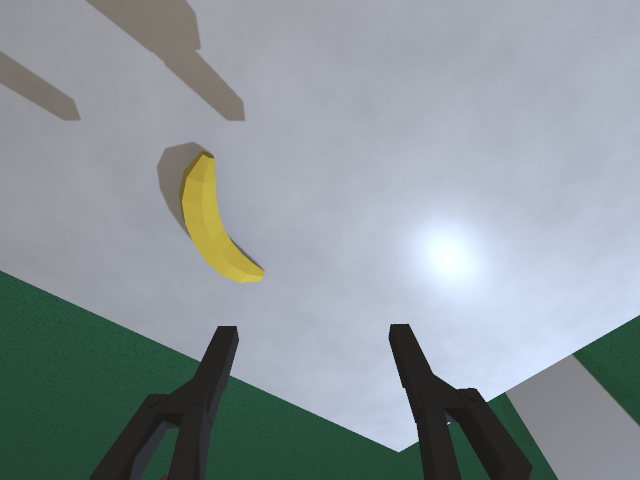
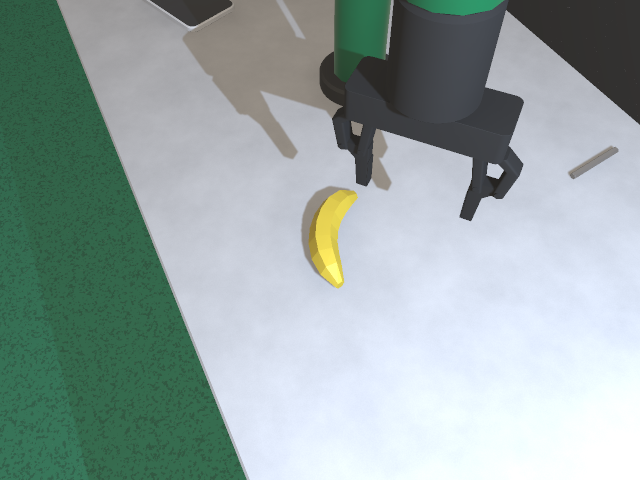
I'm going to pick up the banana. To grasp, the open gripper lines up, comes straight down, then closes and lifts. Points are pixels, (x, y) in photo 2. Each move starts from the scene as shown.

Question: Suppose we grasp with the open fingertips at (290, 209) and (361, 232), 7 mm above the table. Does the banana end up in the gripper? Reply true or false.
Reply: true

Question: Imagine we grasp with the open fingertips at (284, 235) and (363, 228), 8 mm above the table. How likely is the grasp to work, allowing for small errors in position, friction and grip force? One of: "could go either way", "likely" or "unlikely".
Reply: likely

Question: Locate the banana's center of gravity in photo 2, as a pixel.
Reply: (329, 231)
